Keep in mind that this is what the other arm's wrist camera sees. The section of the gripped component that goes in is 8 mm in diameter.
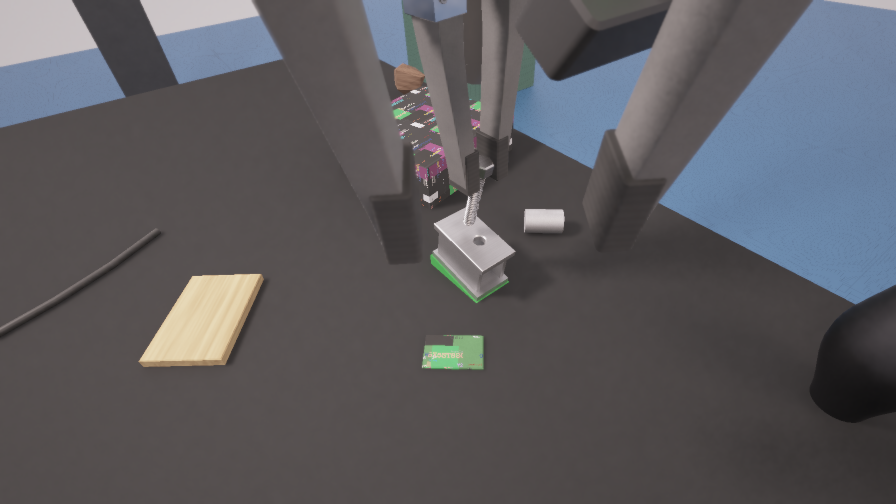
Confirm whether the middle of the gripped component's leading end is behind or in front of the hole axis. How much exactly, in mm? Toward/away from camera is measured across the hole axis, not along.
7 mm behind
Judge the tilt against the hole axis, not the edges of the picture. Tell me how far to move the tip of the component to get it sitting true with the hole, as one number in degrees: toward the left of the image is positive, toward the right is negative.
-3.6°
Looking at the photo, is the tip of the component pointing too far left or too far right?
It's pointing too far left.
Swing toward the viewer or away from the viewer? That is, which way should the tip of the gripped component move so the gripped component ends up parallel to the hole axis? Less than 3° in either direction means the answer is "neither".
neither
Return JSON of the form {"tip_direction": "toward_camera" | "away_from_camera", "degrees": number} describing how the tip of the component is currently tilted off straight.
{"tip_direction": "toward_camera", "degrees": 2.2}
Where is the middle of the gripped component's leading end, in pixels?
(468, 222)
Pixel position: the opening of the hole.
(479, 240)
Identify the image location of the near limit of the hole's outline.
(478, 244)
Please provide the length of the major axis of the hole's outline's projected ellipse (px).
12
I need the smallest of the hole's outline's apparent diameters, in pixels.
9
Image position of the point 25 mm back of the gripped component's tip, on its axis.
(475, 194)
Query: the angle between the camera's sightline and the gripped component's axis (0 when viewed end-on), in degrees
46.7
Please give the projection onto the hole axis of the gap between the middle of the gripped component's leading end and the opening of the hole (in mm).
9
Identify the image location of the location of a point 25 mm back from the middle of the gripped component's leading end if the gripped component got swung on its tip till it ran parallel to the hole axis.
(472, 194)
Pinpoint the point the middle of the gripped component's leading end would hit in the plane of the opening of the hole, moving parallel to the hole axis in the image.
(467, 231)
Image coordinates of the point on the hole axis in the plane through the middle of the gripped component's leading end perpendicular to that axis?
(480, 231)
